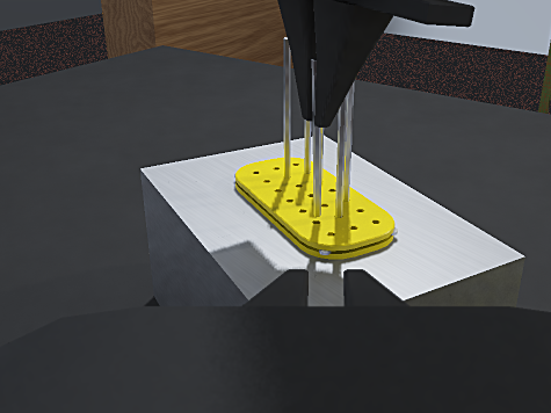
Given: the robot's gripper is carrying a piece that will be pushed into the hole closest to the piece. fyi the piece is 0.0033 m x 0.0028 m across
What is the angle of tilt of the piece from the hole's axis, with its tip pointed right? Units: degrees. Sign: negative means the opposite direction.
1
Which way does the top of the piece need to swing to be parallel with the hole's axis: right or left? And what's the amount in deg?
1° right
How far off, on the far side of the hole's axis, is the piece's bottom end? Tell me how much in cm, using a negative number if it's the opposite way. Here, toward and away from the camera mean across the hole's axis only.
0.1
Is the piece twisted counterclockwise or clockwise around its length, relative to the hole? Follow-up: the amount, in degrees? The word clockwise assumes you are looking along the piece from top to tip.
Hard to tell from this view: probably between 25° clockwise and 45° counterclockwise. I'd look again from closer, or from another side.
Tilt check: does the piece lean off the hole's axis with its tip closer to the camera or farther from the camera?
farther
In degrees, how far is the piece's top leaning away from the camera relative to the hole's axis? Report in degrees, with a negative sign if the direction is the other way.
-11
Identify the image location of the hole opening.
(316, 222)
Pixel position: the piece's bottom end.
(317, 215)
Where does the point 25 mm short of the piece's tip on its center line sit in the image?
(317, 167)
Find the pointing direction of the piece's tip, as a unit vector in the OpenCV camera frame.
[0.00, 0.81, 0.59]
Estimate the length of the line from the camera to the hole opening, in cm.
27.0 cm
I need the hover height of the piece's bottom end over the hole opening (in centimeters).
0.3
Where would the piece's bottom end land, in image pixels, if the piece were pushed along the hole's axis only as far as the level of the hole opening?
(317, 220)
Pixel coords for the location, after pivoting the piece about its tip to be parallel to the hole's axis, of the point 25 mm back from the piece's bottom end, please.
(318, 161)
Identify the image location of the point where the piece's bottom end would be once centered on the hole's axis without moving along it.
(316, 216)
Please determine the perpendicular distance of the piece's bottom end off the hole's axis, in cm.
0.1
